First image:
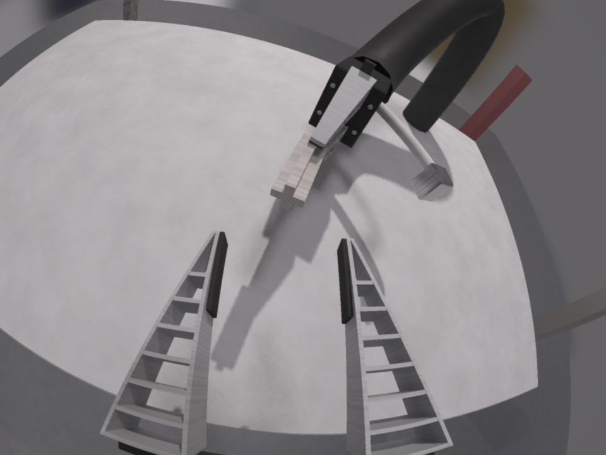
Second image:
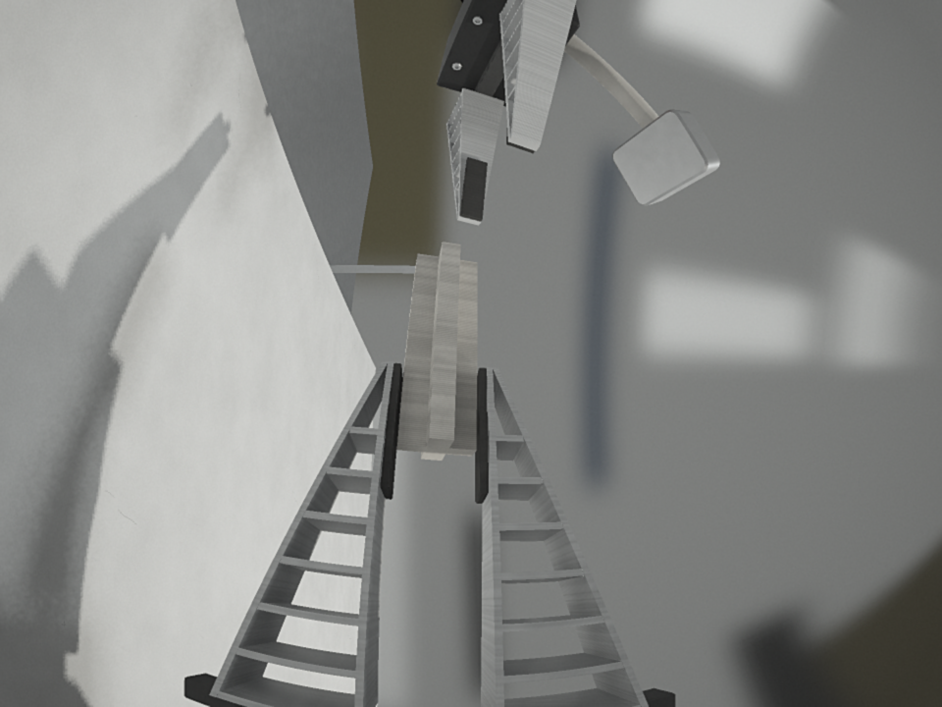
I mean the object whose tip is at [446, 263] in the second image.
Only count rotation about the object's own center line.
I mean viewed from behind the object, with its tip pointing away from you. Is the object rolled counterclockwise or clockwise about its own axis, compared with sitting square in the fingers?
Clockwise

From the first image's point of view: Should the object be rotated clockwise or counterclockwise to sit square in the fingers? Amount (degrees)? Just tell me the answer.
Clockwise, 7.0 degrees

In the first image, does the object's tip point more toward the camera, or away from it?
Toward

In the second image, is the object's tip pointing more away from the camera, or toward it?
Away

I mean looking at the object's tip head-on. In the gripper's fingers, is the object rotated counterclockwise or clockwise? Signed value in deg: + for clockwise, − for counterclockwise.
-7.0
